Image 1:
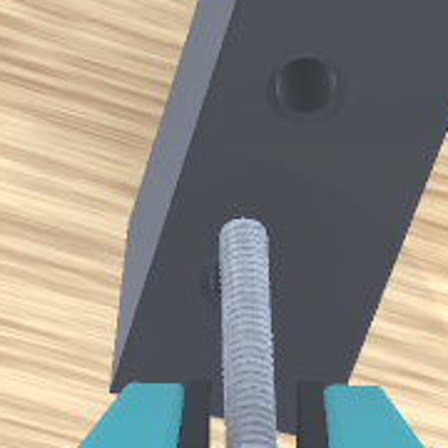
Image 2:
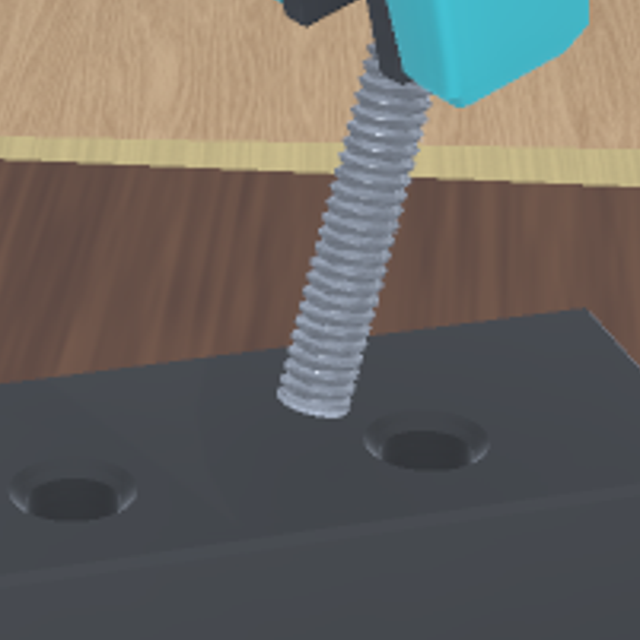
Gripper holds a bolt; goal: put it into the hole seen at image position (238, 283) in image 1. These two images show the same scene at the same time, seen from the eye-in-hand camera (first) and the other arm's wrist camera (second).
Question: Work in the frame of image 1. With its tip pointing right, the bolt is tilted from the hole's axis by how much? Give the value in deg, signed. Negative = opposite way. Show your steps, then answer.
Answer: Tip at (243, 233)
20 mm back along its center line: (248, 382)
If it were straight, that would be at (244, 338)
The difference has a component of 3.9 px right
At about 10.55 px/mm, that's 3.9 / 10.55 = 0.4 mm
Its back end leans asin(0.4 / 20) = 1° that way, so its tip points left
Final answer: -1

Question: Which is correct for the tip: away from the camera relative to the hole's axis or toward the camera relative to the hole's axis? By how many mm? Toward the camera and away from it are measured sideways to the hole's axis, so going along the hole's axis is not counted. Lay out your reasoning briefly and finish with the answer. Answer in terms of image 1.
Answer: Image 1: tip at (243, 233), hole at (238, 283)
Image 2: tip at (311, 404), hole at (426, 439)
Let g be the gap along the axis, d the offset away from image 1's camera, and s the offset to the right in image 1
s ≈ 0.6 mm
In image 1 it looks -5.2 mm out along the axis: 0.52 g + 0.86 d = -5.2
In image 2 it looks 1.9 mm out along the axis: 0.87 g + 0.31 d + 0.38 s = 1.9
Solving: g = 5.2 mm, d = -9.2 mm
Final answer: toward, 9.2 mm

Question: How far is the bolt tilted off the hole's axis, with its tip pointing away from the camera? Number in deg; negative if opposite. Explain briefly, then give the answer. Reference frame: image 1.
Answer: If it were straight, the bolt would be seen about 30° from end-on
It's seen about 46° from end-on
Its back end leans 46 - 30 = 16° away from the camera, so its tip points toward the camera
Final answer: -16

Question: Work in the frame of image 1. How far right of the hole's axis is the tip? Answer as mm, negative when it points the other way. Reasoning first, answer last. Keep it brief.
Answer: Tip at (243, 233), hole at (238, 283)
Gap along the axis ≈ 5.2 mm
Pushed straight in, it lands at (242, 209)
Its miss has a component of 5.1 px right
Scale that way ≈ 9.23 px/mm
Offset = 5.1 / 9.23 = 0.6 mm
Final answer: 0.6
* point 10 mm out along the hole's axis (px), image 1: (238, 332)
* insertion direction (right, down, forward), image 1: [-0.07, -0.44, 0.89]
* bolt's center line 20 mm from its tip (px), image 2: (390, 111)
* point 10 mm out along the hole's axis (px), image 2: (433, 306)
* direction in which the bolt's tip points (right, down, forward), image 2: [-0.22, 0.91, 0.34]
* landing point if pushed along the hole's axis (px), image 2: (309, 473)

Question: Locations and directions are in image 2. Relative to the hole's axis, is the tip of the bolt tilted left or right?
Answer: left

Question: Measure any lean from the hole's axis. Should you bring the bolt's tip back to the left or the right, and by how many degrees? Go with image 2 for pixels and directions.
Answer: The right, 12°

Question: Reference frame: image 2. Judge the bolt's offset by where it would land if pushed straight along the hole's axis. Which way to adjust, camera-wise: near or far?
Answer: Far.
